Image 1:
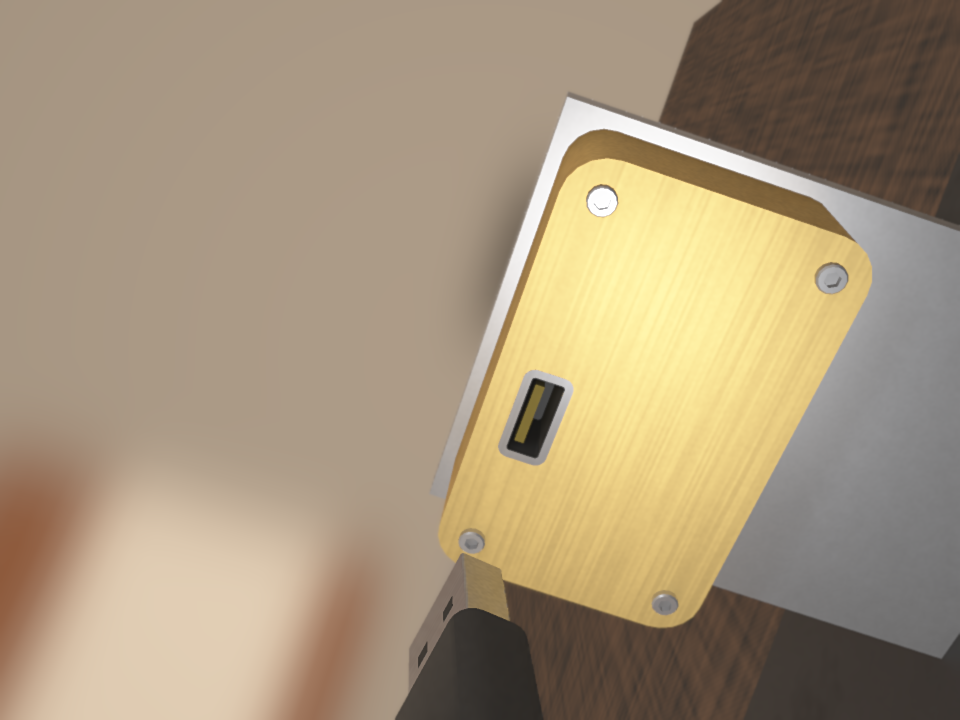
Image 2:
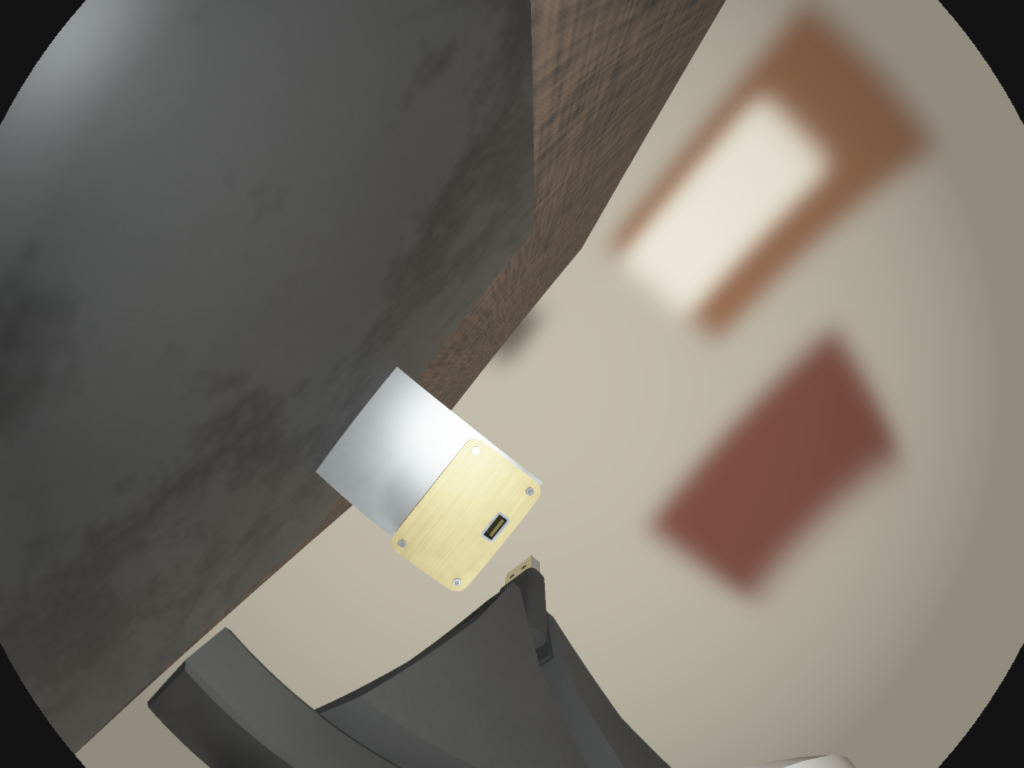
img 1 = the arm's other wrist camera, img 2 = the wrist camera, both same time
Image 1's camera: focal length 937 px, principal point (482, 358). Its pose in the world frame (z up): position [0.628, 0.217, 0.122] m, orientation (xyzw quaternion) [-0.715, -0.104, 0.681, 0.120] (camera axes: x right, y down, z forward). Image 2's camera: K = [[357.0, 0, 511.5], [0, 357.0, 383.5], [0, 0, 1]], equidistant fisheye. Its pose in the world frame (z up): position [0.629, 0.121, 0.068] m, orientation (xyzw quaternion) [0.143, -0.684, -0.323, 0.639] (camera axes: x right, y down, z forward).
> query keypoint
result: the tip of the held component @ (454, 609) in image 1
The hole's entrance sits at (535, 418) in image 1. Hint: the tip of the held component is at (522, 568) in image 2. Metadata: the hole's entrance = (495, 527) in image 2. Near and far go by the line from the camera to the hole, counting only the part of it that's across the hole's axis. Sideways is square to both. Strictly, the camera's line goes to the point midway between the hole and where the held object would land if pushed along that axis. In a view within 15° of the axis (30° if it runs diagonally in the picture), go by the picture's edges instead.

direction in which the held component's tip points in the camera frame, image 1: [-0.06, -0.27, 0.96]

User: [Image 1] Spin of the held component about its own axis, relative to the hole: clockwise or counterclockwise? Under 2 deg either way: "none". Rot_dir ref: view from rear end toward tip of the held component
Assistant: clockwise
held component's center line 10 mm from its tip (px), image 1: (458, 667)

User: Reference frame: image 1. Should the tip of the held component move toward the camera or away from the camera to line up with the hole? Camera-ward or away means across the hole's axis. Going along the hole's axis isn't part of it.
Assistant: away

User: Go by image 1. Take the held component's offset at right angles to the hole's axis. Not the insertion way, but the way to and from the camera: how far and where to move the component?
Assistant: 1 mm farther from the camera
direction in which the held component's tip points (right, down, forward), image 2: [0.06, 0.05, 1.00]
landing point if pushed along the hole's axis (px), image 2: (506, 535)
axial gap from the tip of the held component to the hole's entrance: 45 mm
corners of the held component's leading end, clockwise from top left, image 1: (461, 550), (502, 568), (447, 665), (407, 648)

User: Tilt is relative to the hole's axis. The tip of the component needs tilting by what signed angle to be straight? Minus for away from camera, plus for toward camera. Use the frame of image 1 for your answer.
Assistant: +10°
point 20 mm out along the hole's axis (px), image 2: (500, 539)

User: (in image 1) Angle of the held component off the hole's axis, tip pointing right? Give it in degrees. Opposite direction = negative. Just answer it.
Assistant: -8

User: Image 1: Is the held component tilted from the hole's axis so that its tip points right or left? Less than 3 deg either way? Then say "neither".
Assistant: left
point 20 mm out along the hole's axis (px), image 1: (528, 494)
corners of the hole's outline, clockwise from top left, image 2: (499, 514), (507, 520), (491, 540), (482, 534)
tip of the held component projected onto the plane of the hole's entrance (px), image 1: (492, 404)

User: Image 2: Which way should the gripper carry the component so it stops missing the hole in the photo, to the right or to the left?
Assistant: It should carry it to the left.

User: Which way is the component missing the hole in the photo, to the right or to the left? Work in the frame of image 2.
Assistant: It's missing it to the right.
